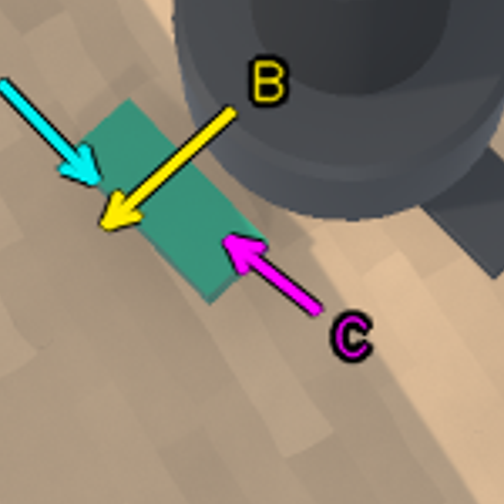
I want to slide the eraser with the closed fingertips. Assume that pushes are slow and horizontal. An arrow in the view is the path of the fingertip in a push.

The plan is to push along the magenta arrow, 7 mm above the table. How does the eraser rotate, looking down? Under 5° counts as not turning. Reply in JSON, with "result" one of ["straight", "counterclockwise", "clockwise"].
{"result": "straight"}
